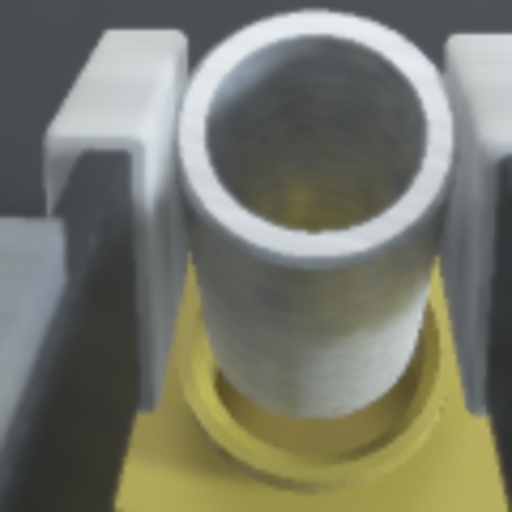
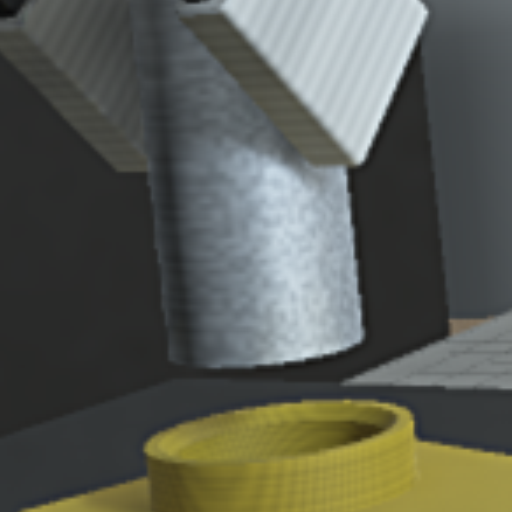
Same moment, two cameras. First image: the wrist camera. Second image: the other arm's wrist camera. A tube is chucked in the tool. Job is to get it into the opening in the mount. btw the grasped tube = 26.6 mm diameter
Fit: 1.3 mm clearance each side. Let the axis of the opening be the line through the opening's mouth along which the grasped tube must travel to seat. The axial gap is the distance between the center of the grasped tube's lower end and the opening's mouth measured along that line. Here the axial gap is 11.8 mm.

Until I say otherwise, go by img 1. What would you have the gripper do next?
It's lined up and straight, so slide it straight in.
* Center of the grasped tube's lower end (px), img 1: [311, 317]
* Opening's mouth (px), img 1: [315, 346]
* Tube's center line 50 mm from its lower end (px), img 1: [316, 140]
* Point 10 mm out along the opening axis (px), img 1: [316, 322]
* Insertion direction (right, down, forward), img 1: [-0.03, 0.56, 0.83]
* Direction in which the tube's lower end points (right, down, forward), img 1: [-0.04, 0.56, 0.83]
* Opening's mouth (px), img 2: [278, 431]
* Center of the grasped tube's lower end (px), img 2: [266, 346]
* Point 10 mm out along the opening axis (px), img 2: [270, 359]
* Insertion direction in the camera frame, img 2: [0.11, 0.99, 0.11]
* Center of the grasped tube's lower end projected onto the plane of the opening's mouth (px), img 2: [275, 430]
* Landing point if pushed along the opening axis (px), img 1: [311, 345]
